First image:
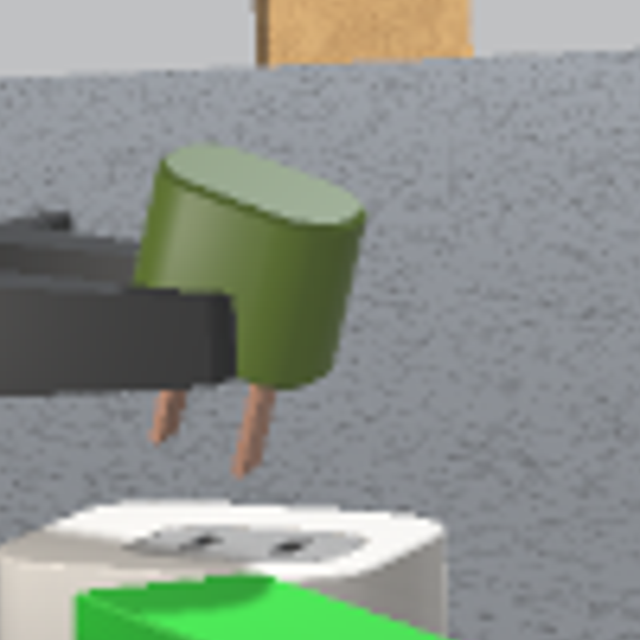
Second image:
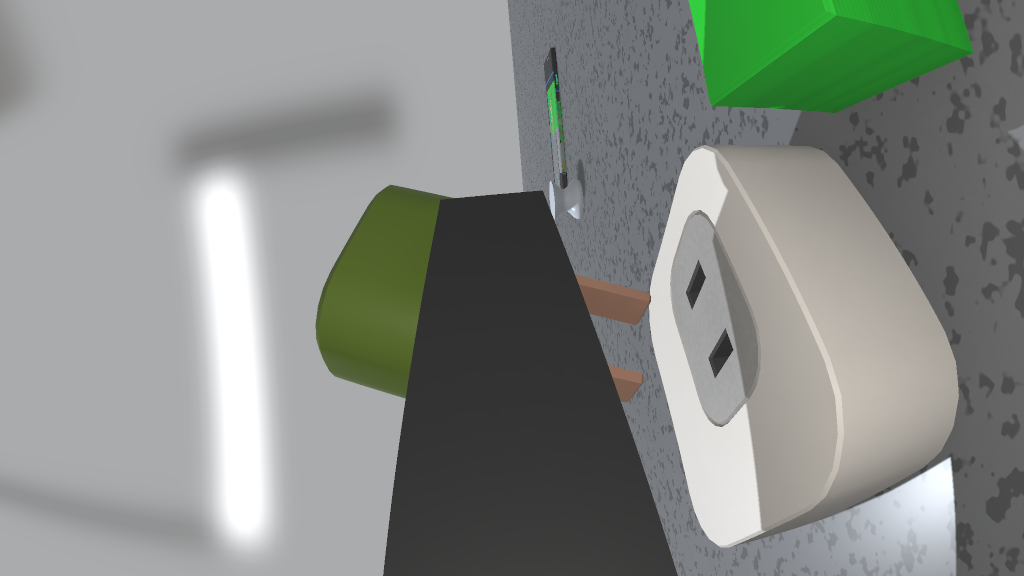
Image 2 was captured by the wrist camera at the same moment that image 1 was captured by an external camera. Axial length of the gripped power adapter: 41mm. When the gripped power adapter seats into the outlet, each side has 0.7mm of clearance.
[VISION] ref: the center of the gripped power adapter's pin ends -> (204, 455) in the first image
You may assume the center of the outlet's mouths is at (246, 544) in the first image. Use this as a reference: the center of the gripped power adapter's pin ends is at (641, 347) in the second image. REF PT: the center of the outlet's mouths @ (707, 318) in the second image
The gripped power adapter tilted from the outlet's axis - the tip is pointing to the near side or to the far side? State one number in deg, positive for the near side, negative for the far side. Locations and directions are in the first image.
-15
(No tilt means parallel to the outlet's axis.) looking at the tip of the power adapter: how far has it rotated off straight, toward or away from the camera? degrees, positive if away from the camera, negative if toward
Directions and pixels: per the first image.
+15°
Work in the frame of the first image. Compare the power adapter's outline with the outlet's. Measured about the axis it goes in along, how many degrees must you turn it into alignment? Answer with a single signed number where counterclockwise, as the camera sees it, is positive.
+2 degrees
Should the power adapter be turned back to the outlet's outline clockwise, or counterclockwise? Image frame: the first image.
counterclockwise
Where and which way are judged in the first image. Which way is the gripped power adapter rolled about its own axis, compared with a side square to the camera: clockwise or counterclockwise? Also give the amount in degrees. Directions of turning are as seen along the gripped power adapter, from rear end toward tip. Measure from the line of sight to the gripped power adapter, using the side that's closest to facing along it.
Can't tell exactly from this view: probably between 26° clockwise and 3° counterclockwise. I'd look again from closer, or from another side.
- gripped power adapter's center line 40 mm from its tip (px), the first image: (262, 186)
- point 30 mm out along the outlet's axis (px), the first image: (237, 324)
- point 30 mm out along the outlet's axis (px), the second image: (510, 339)
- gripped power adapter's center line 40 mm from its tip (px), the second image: (364, 278)
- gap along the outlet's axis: 12.3 mm
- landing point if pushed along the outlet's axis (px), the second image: (721, 337)
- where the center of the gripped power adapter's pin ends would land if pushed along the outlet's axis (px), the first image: (207, 544)
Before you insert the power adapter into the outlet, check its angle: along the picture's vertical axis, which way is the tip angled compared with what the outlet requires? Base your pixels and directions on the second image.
Down
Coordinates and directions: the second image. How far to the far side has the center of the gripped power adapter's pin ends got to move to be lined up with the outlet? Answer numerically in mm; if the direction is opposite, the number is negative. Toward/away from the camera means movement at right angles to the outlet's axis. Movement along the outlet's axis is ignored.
4.2
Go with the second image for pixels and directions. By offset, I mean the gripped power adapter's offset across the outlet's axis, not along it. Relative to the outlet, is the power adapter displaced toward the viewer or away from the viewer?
Toward the viewer
